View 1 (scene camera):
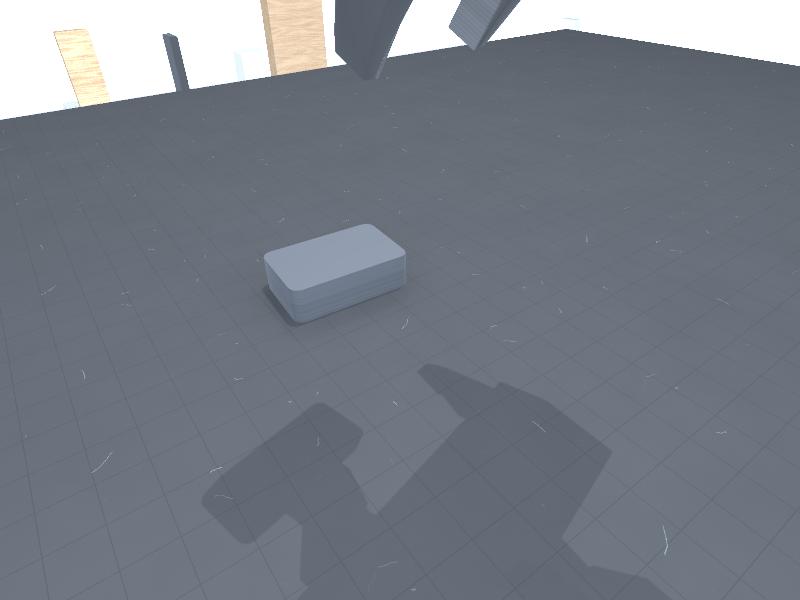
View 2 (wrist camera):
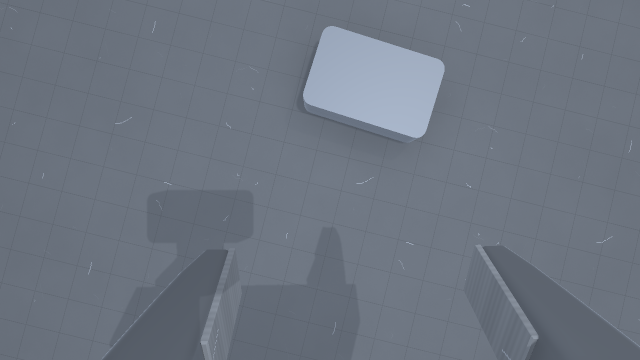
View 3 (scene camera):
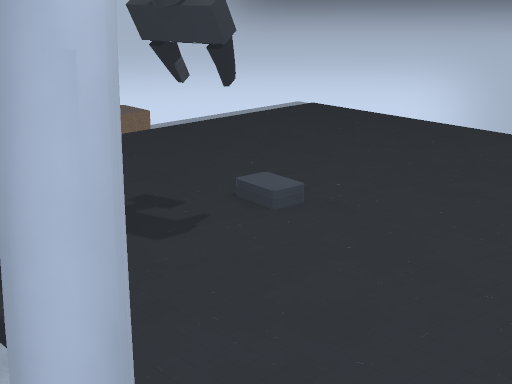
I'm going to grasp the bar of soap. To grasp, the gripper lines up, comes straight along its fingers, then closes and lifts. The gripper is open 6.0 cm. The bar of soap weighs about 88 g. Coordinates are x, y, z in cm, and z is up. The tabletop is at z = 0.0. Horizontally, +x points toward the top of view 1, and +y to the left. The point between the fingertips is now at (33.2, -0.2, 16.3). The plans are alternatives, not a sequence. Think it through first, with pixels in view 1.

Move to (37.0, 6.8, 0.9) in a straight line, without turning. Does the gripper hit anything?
Path of the gripper's tip: (416, 50) to (299, 310)
Height above the table: 16.3 cm to 0.9 cm
After 15.4 cm, a finger hits the bar of soap at (355, 272).
Answer: Yes.

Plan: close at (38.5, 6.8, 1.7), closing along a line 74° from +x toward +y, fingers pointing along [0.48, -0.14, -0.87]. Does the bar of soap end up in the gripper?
Open fingertips: (259, 279) and (346, 293)
Their height above the table: 1.7 cm
Way in: clear.
The fingers overlap it by 1.4 cm from their tips.
They meet a corner or a slope.
That's too steep for friction to hold.
Answer: No
